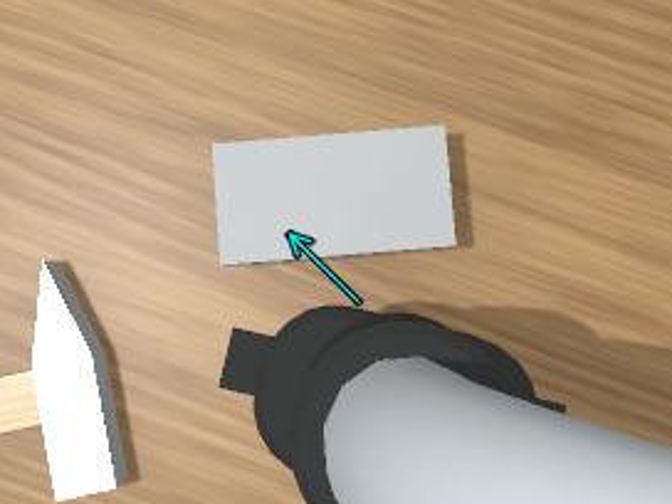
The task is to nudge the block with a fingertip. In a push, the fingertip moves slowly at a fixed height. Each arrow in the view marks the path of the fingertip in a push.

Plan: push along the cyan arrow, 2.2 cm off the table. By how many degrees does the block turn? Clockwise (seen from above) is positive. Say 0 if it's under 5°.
20
